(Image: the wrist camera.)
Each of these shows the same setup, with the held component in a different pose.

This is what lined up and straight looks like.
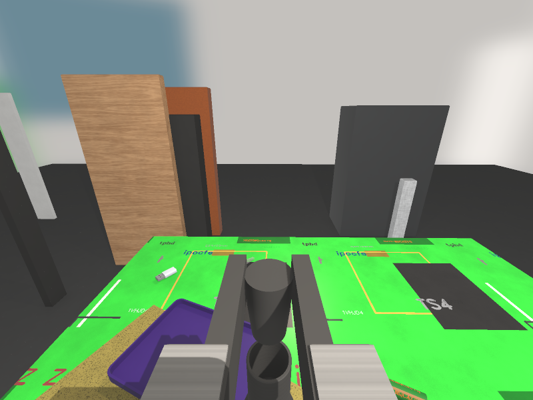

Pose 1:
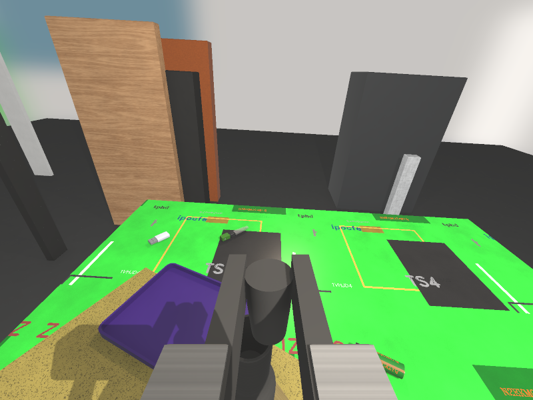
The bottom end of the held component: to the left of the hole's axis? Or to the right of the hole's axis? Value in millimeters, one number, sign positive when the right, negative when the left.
9.6
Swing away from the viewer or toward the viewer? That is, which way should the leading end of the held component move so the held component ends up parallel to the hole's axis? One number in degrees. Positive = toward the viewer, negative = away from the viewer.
-8
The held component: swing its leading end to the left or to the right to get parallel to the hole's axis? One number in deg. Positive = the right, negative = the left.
-3
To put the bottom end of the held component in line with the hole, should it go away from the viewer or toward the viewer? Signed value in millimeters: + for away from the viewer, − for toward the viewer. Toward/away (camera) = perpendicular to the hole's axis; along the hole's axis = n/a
-0.5
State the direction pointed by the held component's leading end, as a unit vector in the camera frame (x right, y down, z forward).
[0.00, 0.93, 0.36]

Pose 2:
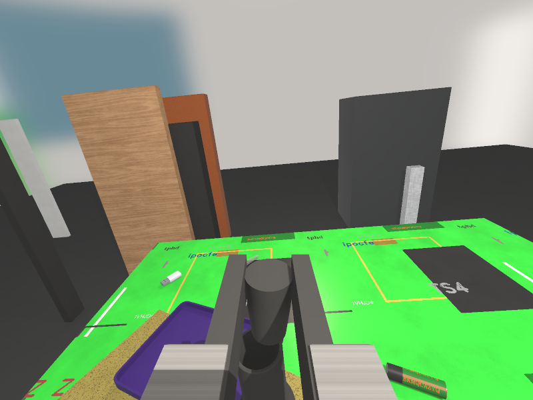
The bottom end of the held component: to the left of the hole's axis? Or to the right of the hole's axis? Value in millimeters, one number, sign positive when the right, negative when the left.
6.7
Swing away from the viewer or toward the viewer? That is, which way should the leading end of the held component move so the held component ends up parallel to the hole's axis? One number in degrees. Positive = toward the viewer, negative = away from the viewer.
1
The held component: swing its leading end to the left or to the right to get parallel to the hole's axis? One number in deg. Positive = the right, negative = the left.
5
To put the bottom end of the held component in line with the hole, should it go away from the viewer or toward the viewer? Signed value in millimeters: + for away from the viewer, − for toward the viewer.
-2.8
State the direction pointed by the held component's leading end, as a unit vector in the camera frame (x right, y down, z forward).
[0.00, 0.93, 0.36]

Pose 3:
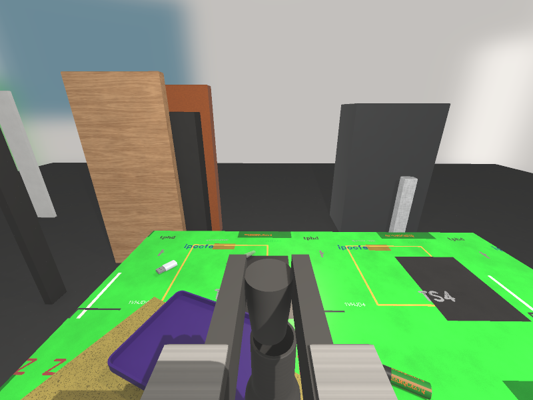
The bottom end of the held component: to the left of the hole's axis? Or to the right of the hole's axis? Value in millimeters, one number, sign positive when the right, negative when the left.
-2.3
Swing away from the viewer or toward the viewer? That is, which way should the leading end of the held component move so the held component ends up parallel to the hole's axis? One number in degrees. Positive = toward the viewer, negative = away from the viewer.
0
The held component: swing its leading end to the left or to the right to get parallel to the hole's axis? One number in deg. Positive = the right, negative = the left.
0
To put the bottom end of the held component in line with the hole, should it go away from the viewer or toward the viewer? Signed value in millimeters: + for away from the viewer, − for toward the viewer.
2.2
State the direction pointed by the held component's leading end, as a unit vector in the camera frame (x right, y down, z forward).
[0.00, 0.93, 0.36]

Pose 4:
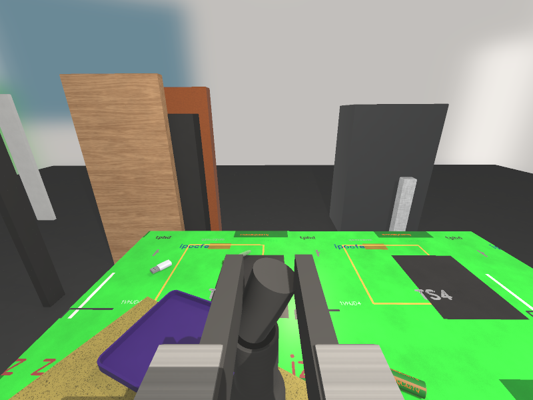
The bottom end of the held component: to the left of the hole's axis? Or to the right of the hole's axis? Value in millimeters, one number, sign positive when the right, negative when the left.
-1.6
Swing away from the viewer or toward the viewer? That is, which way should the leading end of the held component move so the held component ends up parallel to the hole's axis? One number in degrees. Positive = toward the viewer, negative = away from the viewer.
3
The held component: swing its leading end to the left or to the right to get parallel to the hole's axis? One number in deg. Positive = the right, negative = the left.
21
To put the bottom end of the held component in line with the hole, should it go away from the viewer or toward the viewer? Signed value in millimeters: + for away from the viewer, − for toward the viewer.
0.9
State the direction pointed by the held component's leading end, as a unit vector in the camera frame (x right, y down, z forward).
[-0.35, 0.87, 0.34]

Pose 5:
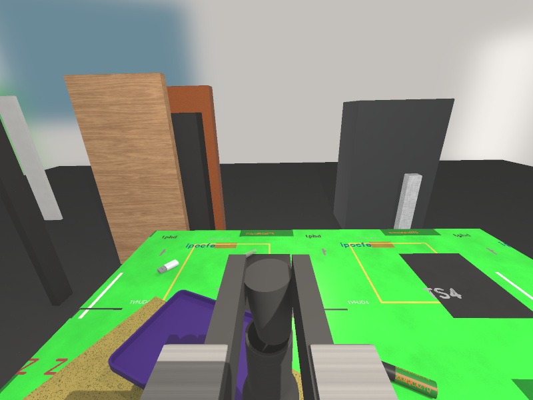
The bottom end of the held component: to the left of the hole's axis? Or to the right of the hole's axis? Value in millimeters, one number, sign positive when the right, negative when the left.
2.8
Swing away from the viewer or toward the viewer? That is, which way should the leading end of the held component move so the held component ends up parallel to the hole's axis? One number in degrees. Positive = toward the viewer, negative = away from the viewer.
0
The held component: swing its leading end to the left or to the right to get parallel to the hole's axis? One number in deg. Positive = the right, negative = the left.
-4
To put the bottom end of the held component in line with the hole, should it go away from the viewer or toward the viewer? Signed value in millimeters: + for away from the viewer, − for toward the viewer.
-0.1
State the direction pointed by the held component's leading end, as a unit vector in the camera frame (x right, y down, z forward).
[0.10, 0.93, 0.36]

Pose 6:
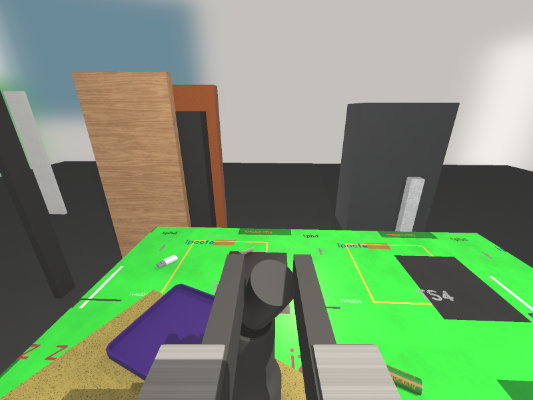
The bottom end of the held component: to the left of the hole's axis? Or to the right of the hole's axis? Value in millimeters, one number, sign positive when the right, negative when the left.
1.4
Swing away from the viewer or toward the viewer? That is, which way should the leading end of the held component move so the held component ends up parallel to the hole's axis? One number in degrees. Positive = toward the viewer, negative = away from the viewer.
21
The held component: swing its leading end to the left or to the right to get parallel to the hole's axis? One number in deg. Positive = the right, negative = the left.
15
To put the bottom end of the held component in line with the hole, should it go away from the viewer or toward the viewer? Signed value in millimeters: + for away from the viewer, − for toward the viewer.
-1.3
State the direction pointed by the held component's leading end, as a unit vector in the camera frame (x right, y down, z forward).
[-0.29, 0.72, 0.63]
